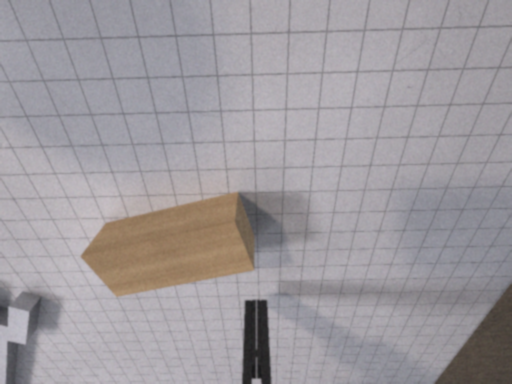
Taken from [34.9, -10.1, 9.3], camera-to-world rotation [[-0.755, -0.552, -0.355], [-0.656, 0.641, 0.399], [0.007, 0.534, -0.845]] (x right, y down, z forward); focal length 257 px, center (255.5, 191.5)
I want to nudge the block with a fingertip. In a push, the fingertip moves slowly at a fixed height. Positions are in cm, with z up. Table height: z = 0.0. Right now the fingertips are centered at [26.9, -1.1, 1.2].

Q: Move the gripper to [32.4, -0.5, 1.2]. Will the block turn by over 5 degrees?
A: Yes.

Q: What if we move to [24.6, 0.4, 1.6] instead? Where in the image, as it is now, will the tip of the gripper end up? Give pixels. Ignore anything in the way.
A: [270, 342]

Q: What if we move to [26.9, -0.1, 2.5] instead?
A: [243, 340]
